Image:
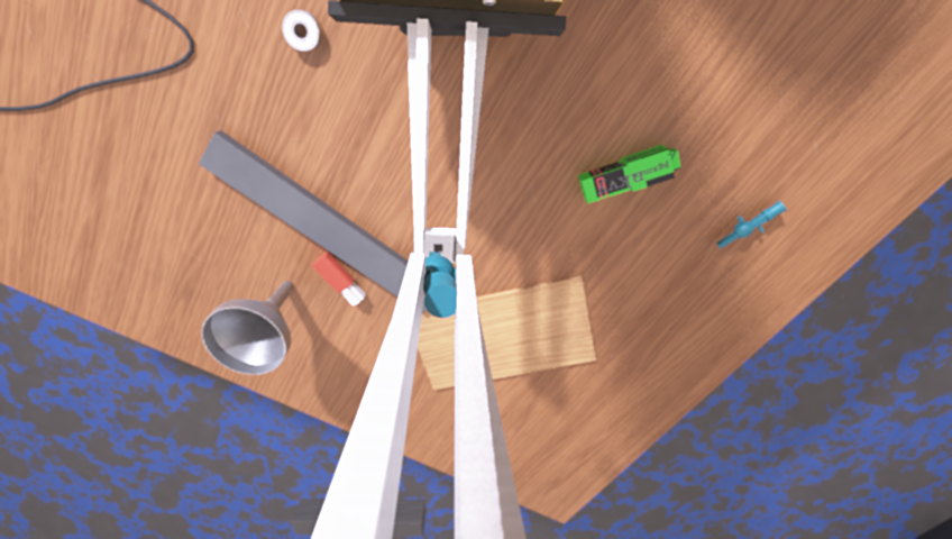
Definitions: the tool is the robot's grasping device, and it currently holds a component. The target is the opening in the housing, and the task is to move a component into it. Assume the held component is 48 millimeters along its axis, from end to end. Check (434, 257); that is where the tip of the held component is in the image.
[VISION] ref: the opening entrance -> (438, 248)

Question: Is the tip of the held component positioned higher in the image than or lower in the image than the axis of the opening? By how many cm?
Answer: 0.19 cm higher

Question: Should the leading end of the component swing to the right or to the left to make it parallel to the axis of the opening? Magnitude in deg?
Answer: 6° right

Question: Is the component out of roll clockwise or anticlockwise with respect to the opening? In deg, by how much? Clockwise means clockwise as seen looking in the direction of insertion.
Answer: Can't tell exactly from this view: somewhere between 27° clockwise and 4° anticlockwise. A closer look or another angle would help.

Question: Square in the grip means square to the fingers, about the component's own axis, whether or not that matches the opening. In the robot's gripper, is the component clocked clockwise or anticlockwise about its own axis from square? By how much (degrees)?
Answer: Unclear from this view: somewhere between 34° clockwise and 3° clockwise. A closer look or another angle would help.

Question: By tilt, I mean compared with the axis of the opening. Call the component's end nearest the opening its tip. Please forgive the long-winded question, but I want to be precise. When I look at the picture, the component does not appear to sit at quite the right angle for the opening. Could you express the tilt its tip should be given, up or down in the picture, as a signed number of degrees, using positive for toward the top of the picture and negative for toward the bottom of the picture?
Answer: -6°

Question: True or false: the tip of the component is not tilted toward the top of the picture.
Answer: False

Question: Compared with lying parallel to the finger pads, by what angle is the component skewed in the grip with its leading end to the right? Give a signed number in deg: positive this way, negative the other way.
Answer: -5
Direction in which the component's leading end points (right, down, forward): [-0.13, -0.25, 0.96]

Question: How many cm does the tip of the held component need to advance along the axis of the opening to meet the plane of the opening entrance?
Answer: Can't tell exactly from nearly end-on: roughly 3.80 to 6.00 cm. A side view would settle it.
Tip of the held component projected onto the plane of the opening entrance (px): (441, 244)
